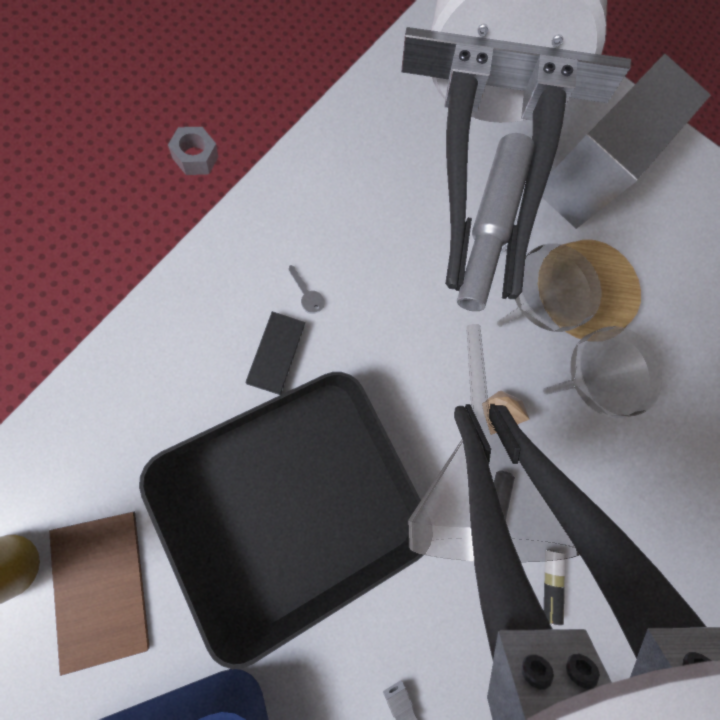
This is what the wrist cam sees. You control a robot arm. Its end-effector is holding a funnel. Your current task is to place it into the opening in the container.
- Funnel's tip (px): (473, 326)
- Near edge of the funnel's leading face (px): (474, 323)
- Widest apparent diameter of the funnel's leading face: 14 px
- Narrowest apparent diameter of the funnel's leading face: 4 px
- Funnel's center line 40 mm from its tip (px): (481, 419)
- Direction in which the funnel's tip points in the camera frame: [-0.01, -0.97, 0.26]
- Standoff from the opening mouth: 3.1 mm
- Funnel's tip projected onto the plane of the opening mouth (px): (475, 319)
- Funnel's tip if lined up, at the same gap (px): (468, 311)
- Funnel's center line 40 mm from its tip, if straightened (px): (448, 414)
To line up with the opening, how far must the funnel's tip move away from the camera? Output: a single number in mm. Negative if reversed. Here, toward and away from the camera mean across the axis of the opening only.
-12.8
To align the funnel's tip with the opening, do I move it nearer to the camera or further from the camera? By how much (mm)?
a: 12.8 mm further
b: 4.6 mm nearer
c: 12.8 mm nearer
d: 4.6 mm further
c
